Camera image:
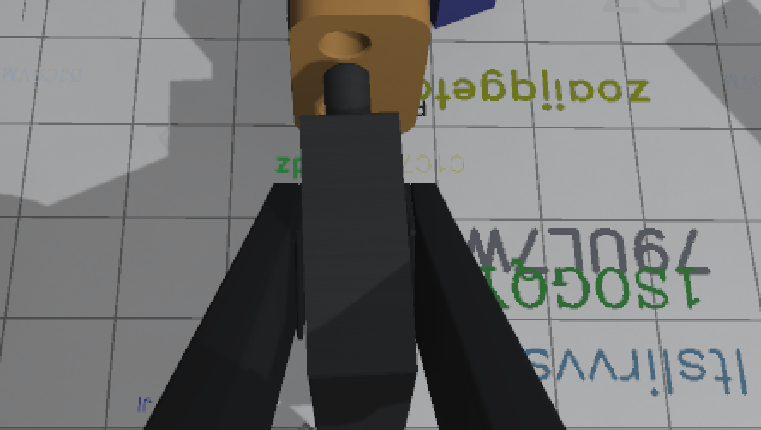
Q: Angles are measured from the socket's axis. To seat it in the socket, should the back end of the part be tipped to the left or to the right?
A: left
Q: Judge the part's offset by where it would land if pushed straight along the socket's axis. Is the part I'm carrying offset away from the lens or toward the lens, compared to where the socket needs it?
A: It's offset away from the lens.
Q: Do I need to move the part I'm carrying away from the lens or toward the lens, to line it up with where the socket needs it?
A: I need to move it toward the lens.
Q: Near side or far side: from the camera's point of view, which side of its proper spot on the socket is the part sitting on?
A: Far side
